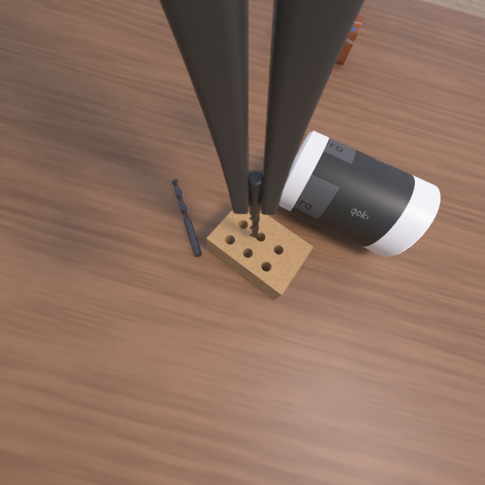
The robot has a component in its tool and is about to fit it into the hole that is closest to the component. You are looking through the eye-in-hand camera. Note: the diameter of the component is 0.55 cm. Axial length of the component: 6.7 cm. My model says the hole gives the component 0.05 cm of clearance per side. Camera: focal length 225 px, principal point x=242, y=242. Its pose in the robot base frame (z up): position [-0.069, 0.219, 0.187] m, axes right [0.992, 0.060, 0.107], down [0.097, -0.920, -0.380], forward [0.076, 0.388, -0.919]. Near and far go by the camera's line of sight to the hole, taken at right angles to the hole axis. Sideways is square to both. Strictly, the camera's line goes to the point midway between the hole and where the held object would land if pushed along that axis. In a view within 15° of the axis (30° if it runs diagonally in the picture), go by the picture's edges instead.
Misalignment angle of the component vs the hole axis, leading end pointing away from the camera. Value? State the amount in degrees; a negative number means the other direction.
9
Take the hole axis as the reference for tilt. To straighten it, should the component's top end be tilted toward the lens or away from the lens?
Away from the lens, 9 degrees.
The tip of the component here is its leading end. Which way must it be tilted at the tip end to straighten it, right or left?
left
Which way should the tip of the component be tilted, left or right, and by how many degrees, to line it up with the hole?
Left, 6 degrees
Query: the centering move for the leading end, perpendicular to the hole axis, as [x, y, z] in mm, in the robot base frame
[4.7, 0.6, 0.0]
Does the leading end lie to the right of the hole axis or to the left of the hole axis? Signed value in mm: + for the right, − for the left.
-4
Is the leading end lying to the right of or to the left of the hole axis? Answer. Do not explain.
Left
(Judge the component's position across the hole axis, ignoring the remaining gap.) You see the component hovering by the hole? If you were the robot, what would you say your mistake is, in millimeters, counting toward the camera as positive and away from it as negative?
+2 mm
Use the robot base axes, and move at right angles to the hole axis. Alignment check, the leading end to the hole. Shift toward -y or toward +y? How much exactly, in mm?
+y, 1 mm
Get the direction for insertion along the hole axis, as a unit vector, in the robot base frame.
[0.00, 0.00, -1.00]
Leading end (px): x=253, y=235
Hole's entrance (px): x=260, y=236
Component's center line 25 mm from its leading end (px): x=254, y=221
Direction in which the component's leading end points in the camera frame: [0.04, 0.28, 0.96]
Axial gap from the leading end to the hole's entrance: 2 mm
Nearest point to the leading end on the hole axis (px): x=261, y=235
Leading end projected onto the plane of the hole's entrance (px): x=253, y=237
